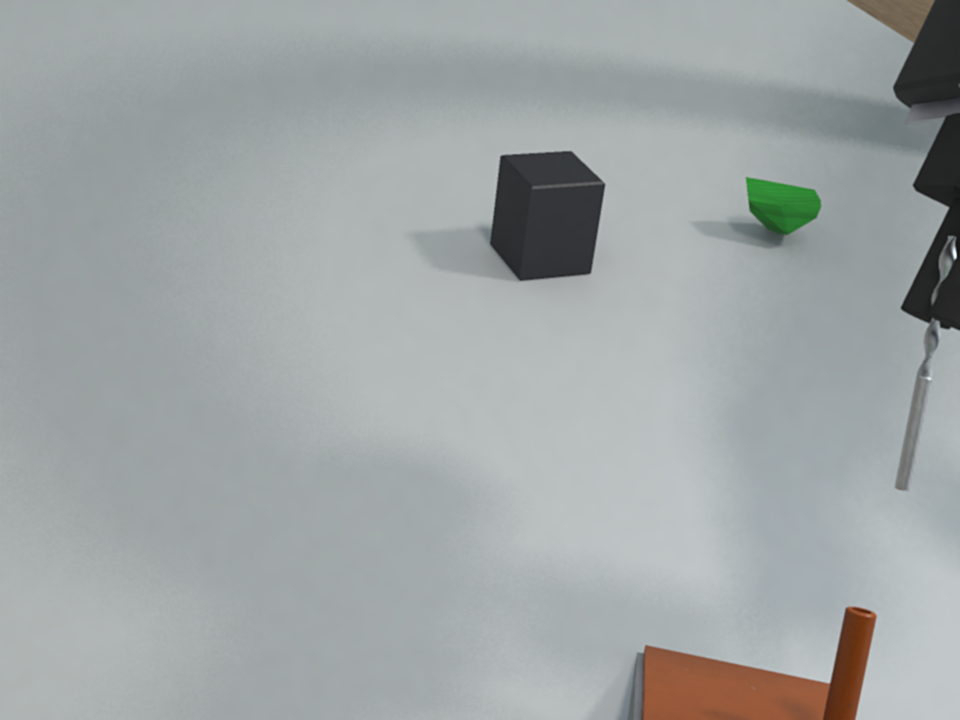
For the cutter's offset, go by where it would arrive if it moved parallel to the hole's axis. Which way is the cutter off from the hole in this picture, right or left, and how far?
Right, 3 mm
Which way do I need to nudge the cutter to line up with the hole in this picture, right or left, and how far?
Left, 3 mm
